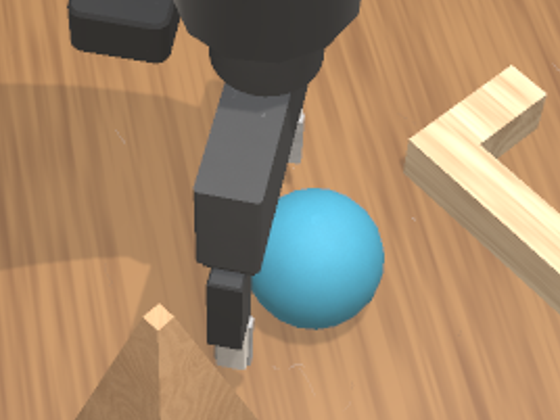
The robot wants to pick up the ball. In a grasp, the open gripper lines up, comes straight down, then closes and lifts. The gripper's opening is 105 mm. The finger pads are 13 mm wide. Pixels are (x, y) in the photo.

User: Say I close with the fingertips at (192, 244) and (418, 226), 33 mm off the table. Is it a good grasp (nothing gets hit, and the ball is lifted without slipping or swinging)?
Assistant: Yes.
